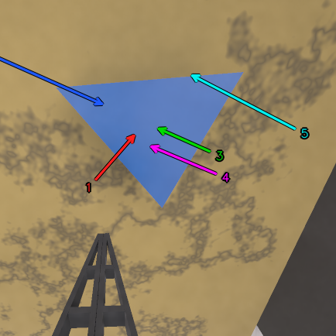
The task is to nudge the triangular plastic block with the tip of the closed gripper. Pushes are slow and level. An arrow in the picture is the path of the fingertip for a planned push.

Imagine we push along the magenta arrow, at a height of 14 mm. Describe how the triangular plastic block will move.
It slides, and turns clockwise by about 25° (seen from above).
